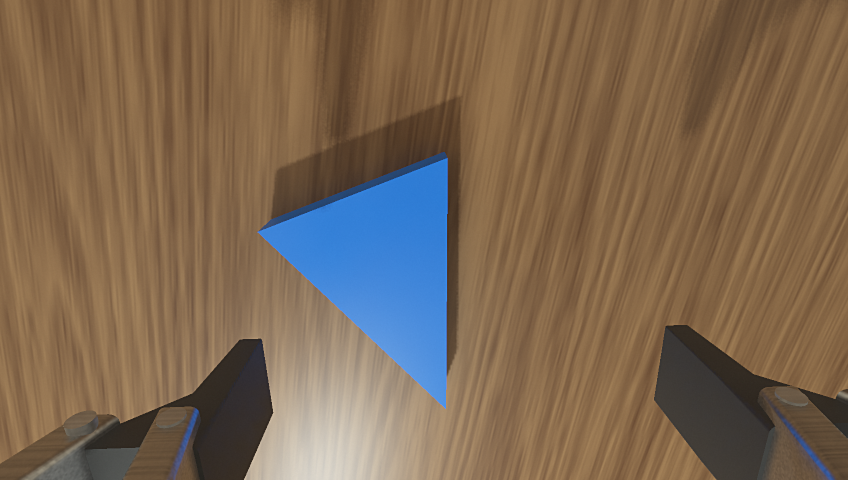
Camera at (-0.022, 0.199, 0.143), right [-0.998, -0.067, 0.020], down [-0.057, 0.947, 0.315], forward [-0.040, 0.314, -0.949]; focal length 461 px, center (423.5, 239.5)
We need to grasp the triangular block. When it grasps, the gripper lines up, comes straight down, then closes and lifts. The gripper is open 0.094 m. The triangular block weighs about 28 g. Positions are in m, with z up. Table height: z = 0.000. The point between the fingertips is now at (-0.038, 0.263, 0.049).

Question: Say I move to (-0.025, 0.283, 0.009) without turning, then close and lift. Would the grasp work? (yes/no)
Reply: yes

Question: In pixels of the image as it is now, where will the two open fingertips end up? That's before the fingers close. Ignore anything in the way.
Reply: (267, 354) and (548, 345)

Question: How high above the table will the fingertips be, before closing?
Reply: 0.009 m

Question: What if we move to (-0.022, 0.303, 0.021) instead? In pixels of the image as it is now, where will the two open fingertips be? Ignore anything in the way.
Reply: (246, 427) and (537, 417)

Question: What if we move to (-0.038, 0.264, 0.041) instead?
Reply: (277, 362) and (642, 350)

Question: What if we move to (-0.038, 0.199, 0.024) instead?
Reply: (288, 95) and (666, 85)
